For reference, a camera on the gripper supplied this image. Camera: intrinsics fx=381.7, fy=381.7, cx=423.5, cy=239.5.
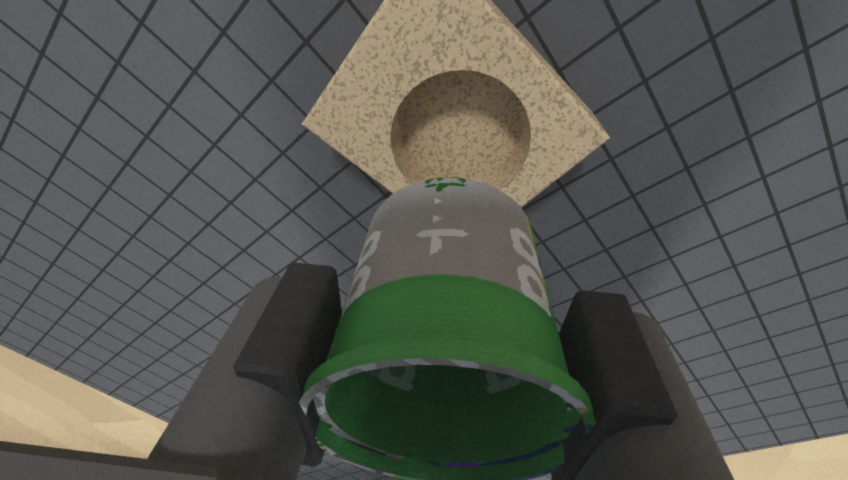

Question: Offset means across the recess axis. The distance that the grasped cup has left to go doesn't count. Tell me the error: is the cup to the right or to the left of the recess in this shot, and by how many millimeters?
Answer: To the left, 0.8 millimeters

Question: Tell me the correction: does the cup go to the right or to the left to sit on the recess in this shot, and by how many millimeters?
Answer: To the right, 0.8 millimeters

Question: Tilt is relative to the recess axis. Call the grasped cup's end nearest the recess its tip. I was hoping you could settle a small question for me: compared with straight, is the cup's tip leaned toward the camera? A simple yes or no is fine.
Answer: Yes

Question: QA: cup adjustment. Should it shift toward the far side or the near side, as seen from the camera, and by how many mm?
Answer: Near side, 6.7 mm

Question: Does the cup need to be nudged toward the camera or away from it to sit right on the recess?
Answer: Toward it

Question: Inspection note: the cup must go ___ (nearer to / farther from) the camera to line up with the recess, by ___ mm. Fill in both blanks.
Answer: Nearer to, 6.7 mm
